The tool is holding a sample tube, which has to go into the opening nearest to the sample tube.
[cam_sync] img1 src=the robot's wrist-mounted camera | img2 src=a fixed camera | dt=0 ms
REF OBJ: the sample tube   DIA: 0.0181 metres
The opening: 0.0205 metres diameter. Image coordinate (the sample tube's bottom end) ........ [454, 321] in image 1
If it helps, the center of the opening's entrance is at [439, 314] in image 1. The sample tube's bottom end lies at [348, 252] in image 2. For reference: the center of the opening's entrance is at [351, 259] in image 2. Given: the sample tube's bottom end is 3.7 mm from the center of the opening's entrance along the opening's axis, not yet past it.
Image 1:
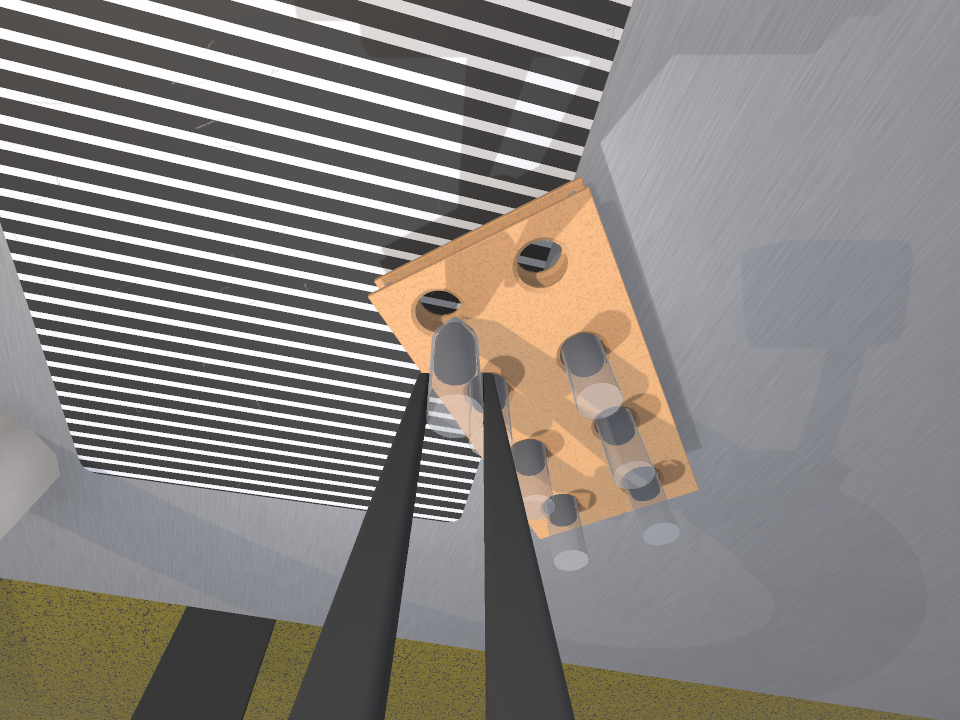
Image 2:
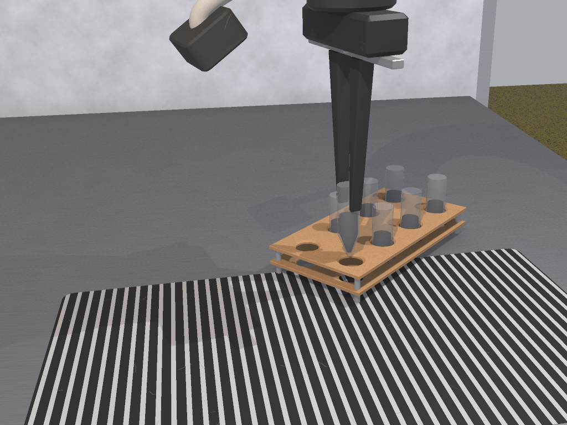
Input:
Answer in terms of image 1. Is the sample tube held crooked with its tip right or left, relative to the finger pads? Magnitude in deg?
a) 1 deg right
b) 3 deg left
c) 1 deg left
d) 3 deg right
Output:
b

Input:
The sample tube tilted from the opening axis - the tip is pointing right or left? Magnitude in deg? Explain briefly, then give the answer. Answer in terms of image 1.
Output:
Tip at [454, 321]
50 mm back along its center line: [455, 396]
If it were straight, that would be at [449, 396]
The difference has a component of 5.3 px right
At about 3.02 px/mm, that's 5.3 / 3.02 = 1.8 mm
Its tail end leans asin(1.8 / 50) = 2° that way, so its tip points left
=> left, 2 deg

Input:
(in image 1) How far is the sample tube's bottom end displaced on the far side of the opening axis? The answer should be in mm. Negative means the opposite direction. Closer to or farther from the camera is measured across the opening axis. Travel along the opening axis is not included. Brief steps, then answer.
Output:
Image 1: tip at [454, 321], opening at [439, 314]
Image 2: tip at [348, 252], opening at [351, 259]
Let g be the gap along the axis, d the offset away from image 1's camera, and s the offset to the right in image 1
s ≈ 6.7 mm
In image 1 it looks 2.2 mm out along the axis: 0.49 g + 0.87 d - 0.03 s = 2.2
In image 2 it looks 6.2 mm out along the axis: 0.9 g + 0.16 d + 0.42 s = 6.2
Solving: g = 3.6 mm, d = 0.7 mm
=> +0.7

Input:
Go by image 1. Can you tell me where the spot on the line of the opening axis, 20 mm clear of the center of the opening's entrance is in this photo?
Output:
[436, 339]

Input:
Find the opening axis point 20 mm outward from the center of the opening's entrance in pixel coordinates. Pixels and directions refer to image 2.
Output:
[351, 238]

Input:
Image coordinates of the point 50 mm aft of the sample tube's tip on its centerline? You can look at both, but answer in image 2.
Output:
[348, 196]

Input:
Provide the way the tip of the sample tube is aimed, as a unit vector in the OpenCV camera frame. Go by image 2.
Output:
[0.05, 0.94, 0.35]

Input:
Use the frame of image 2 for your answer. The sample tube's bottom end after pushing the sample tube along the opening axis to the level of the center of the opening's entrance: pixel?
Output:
[348, 256]

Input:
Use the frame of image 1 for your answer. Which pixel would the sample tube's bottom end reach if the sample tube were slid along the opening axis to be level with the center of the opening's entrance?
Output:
[455, 317]

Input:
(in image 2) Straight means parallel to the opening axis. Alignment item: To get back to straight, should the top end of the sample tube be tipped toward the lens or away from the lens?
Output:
The top end should be tipped 2° toward the lens.

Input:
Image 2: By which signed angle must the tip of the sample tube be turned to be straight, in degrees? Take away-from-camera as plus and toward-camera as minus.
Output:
+2°
